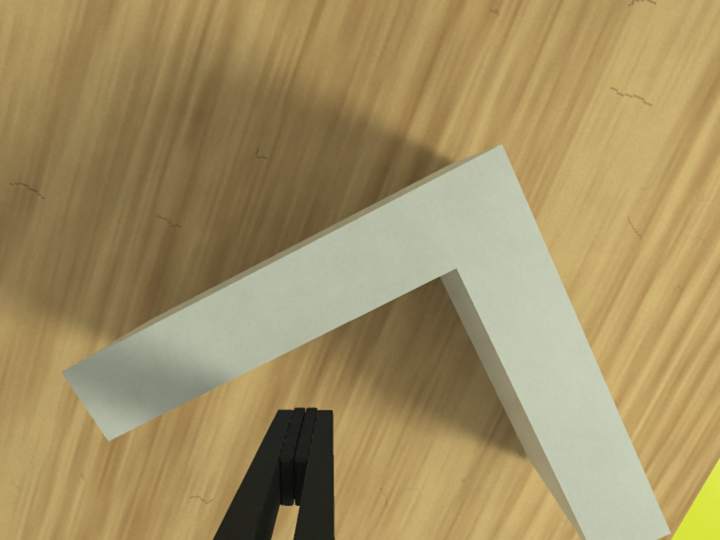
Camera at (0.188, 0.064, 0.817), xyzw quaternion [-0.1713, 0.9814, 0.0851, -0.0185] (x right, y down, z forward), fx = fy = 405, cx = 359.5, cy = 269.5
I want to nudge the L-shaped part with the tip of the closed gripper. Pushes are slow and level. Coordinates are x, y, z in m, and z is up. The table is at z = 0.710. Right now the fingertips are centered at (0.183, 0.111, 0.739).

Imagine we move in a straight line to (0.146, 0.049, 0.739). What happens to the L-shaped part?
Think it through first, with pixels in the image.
The push goes from (306, 426) to (591, 203).
In the image, it goes mostly right.
The center of mass is at (407, 322). Projected to the push's height, it's at (414, 340).
The push's line passes through the center of mass.
Pushing right, through the center of mass, slides it with almost no turn.
Answer: It slides along with almost no turn.
